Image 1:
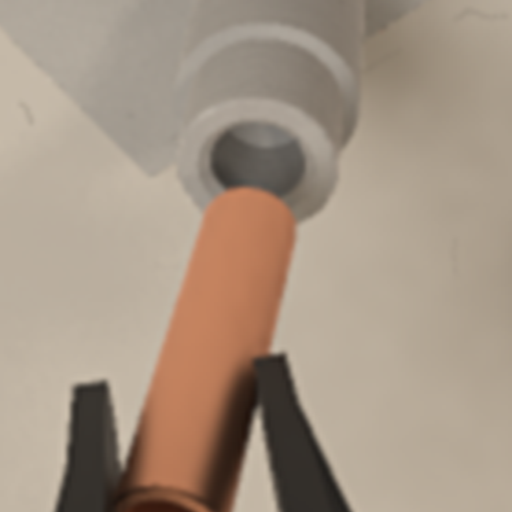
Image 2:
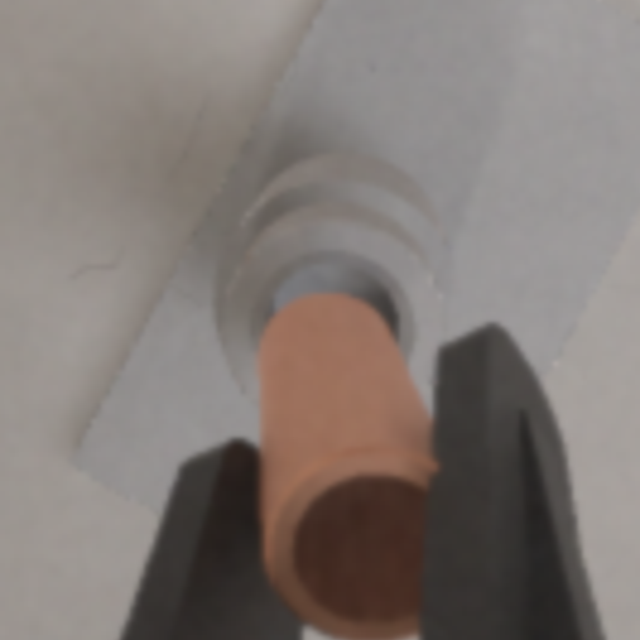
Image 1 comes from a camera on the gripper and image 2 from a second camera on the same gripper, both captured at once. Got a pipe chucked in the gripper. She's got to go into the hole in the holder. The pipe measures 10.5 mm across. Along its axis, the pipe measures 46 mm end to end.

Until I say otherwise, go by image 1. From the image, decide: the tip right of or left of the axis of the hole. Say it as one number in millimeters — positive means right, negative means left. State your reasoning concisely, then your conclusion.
Tip at (249,228), hole at (256,168)
Gap along the axis ≈ 11.3 mm
Pushed straight in, it lands at (258,168)
Its miss has a component of 1.4 px right
Scale that way ≈ 8.67 px/mm
Offset = 1.4 / 8.67 = 0.2 mm
Answer: 0.2

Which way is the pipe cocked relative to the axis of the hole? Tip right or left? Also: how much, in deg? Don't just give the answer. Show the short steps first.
Tip at (249,228)
30 mm back along its center line: (199,411)
If it were straight, that would be at (222,420)
The difference has a component of 24.5 px left
At about 10.64 px/mm, that's 24.5 / 10.64 = 2.3 mm
Its tail end leans asin(2.3 / 30) = 4° that way, so its tip points right
Answer: Right, 4°
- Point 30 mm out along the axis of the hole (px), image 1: (232,341)
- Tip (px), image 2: (327,359)
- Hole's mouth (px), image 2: (333,330)
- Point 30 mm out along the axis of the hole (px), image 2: (320,417)
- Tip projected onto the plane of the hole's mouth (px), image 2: (331,331)
